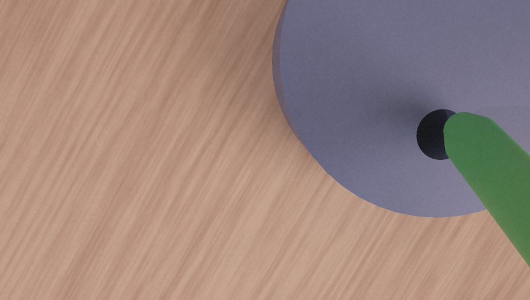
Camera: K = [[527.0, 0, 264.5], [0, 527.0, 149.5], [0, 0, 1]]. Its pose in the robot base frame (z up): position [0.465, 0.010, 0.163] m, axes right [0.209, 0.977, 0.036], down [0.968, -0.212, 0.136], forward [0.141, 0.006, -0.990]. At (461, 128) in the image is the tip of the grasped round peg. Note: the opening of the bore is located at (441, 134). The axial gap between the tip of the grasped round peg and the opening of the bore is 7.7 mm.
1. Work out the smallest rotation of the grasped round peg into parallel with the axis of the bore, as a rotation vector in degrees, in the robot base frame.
[-5, -17, 0]
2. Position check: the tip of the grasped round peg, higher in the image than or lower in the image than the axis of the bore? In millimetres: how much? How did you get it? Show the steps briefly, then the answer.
Leading end at (461, 128), bore at (441, 134)
Gap along the axis ≈ 7.7 mm
Pushed straight in, it lands at (449, 125)
Its miss has a component of 10.9 px up in the image
Scale that way ≈ 3.82 px/mm
Offset = 10.9 / 3.82 = 2.9 mm
So: higher, 2.9 mm
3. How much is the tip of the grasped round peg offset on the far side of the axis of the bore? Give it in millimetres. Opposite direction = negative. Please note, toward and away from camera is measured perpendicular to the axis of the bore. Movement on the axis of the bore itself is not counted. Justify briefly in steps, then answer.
Leading end at (461, 128), bore at (441, 134)
Gap along the axis ≈ 7.7 mm
Pushed straight in, it lands at (449, 125)
Its miss has a component of 4.6 px away from the camera
Scale that way ≈ 3.7 px/mm
Offset = 4.6 / 3.7 = 1.2 mm
So: 1.2
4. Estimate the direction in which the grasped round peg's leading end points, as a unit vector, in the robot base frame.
[-0.30, 0.08, -0.95]
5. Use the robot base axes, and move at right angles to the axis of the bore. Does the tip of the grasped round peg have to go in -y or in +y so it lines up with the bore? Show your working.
Move down in the image ≈ 2.9 mm, along [0.89, -0.45, 0.00]
Move away from the camera ≈ -1.2 mm, along [0.45, 0.89, 0.00]
y: 2.9 × -0.45 + -1.2 × 0.89 = -2.4 mm
So: -y
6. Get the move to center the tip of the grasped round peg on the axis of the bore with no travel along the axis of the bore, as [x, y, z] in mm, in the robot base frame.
[2.0, -2.4, 0.0]
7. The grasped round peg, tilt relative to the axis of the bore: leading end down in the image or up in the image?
up
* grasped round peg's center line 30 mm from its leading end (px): (514, 188)
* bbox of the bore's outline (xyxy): [416, 109, 466, 159]
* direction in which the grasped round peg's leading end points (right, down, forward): [-0.02, -0.44, 0.90]
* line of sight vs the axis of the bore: 21°
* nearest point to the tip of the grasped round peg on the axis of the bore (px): (452, 138)
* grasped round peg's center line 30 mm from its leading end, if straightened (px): (524, 143)
